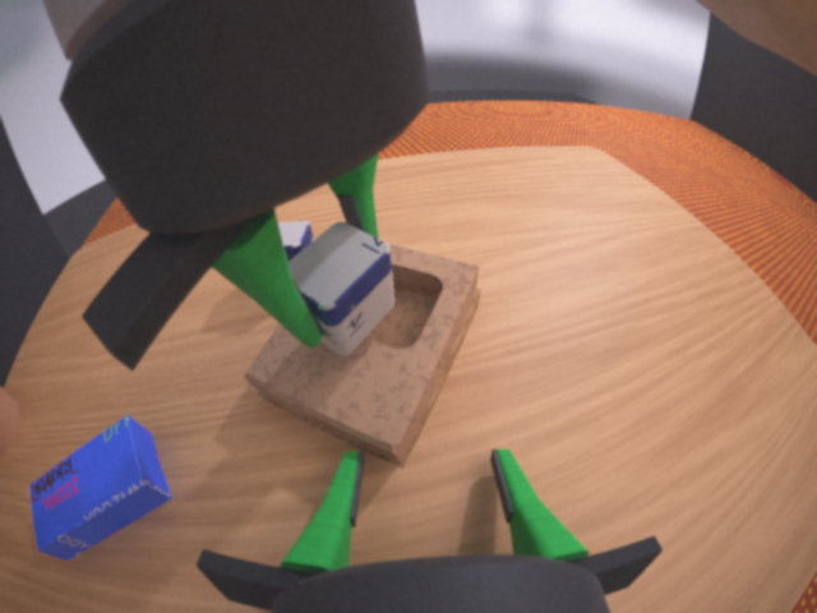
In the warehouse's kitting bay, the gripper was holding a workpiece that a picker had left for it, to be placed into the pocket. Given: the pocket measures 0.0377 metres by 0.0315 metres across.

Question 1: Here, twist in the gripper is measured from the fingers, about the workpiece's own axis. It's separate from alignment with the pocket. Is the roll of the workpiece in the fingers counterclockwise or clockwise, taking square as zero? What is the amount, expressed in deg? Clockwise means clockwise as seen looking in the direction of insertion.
Clockwise, 12°
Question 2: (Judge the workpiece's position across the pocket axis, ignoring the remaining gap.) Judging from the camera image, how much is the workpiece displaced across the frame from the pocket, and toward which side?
18 mm toward the left
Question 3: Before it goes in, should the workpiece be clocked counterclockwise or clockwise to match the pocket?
counterclockwise
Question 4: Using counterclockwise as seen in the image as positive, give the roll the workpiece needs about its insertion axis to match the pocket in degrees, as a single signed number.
12
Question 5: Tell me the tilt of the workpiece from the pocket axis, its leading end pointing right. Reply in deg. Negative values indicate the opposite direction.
-4
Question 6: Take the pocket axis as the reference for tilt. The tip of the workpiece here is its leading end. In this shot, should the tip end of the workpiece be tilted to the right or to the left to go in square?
It should be tilted to the right.
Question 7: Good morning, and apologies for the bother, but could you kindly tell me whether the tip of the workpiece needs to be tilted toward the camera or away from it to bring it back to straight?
Toward
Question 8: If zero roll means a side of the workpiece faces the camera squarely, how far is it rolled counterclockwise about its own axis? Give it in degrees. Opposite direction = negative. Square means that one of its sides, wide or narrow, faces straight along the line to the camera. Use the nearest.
34
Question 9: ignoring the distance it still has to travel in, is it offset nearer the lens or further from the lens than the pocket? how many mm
nearer the lens, 4 mm
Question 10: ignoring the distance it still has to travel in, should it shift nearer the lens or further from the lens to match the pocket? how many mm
further from the lens, 4 mm
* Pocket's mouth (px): (394, 302)
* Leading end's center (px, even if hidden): (348, 313)
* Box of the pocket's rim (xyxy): [337, 260, 448, 354]
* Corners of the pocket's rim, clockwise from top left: (381, 260), (448, 278), (411, 354), (337, 327)
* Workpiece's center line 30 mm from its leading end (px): (333, 259)
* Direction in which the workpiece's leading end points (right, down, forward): [0.01, 0.56, 0.83]
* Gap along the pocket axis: 8 mm
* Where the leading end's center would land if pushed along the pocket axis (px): (353, 324)
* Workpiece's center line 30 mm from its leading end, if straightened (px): (326, 257)
